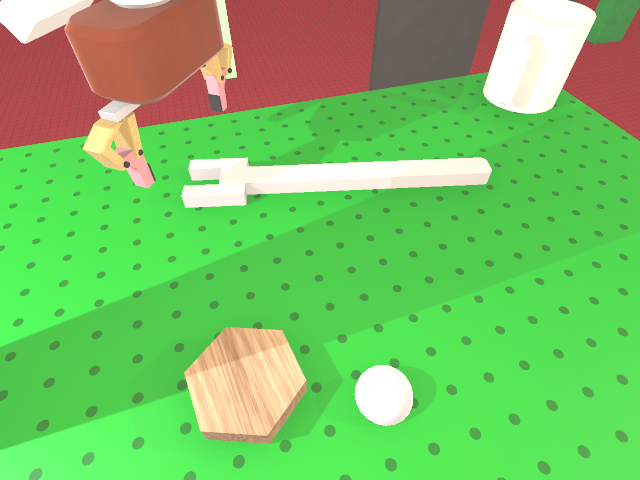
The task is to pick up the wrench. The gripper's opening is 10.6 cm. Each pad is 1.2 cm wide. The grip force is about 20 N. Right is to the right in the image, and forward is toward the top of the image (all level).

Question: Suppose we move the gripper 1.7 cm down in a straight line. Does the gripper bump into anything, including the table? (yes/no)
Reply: no
